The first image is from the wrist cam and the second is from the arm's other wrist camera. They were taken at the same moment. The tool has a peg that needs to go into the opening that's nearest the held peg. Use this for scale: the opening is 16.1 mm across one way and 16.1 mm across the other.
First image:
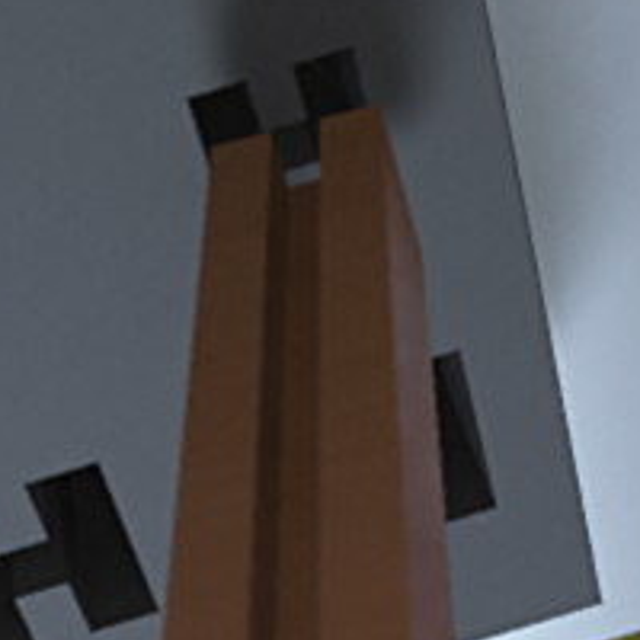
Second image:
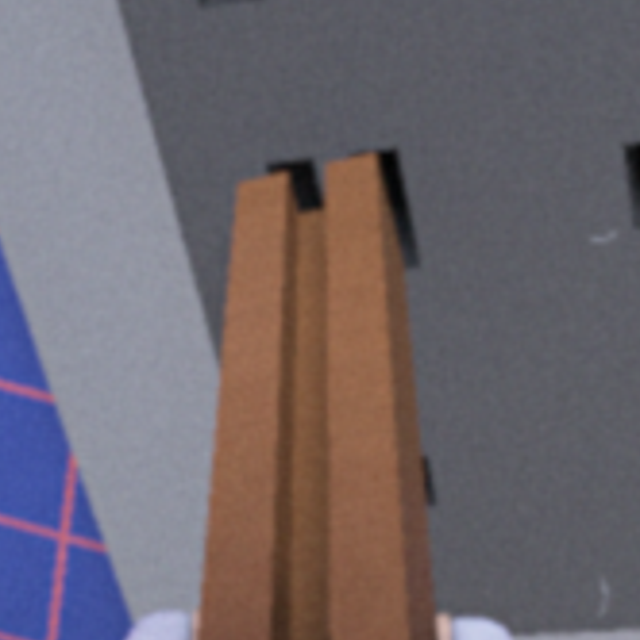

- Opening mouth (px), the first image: (290, 147)
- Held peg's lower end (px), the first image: (318, 196)
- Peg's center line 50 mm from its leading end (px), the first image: (318, 523)
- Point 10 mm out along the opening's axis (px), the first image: (309, 198)
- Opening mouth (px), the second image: (344, 216)
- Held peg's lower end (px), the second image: (322, 223)
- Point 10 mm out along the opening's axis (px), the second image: (329, 253)
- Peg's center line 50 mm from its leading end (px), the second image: (324, 489)
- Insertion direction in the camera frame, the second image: [0.18, -0.58, 0.79]
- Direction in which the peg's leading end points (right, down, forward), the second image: [0.00, -0.61, 0.79]
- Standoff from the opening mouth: 6 mm
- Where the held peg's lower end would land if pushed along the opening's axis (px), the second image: (332, 199)
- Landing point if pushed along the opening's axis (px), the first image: (306, 164)
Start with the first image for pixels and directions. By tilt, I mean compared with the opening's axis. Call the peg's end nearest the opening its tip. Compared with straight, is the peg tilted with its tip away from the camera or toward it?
It's tilted with its tip away from the camera.
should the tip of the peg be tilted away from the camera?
no
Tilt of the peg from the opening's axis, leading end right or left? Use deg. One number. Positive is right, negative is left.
+9
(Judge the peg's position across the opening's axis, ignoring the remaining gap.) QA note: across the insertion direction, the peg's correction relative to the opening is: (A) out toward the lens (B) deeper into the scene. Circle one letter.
A
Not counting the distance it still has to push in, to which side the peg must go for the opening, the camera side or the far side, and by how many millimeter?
To the camera side, 2 mm.
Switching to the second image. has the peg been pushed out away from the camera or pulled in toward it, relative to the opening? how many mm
pulled in toward the camera, 1 mm
